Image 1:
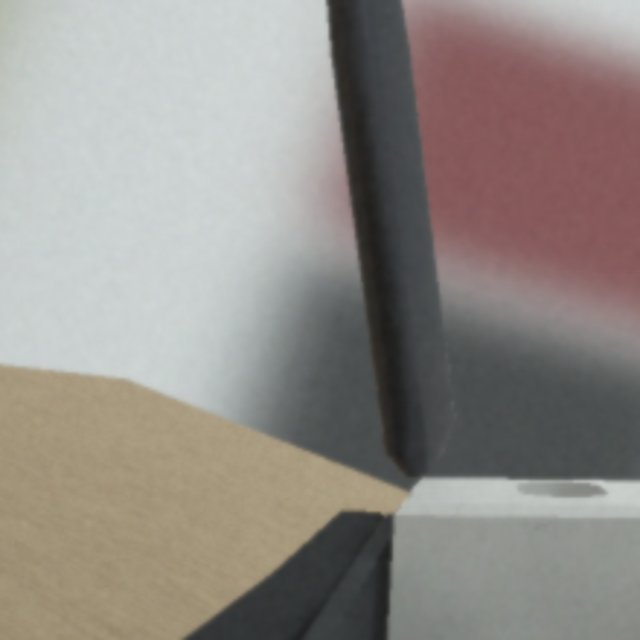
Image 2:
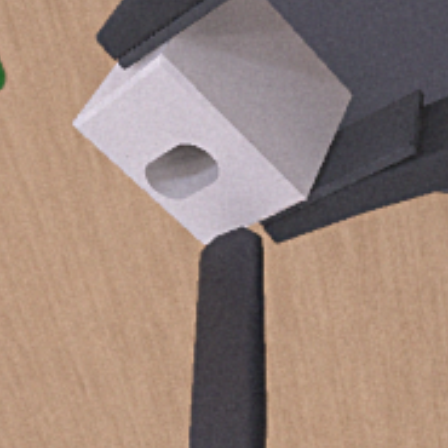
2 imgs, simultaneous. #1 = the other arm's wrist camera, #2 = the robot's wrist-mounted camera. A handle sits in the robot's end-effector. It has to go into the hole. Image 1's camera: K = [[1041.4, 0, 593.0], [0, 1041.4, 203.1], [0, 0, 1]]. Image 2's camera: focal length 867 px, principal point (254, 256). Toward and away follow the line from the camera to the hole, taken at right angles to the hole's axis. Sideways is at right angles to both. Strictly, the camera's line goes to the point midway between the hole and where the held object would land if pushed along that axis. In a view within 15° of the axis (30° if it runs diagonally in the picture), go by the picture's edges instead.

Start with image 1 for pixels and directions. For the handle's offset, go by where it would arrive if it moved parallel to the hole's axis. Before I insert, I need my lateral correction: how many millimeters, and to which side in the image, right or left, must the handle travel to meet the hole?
17.8 mm, right
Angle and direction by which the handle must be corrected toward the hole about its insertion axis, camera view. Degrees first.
18° counterclockwise
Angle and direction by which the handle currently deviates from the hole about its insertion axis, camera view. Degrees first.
18° clockwise
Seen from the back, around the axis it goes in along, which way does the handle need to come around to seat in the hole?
Counterclockwise
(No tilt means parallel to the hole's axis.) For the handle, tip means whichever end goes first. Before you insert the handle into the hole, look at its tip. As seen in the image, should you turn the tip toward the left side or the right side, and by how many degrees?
The left side, 8 degrees
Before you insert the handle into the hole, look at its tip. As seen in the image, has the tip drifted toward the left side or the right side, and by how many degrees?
The right side, 8 degrees
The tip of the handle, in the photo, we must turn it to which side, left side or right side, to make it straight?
left
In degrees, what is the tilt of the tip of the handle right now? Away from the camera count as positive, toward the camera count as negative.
+20°
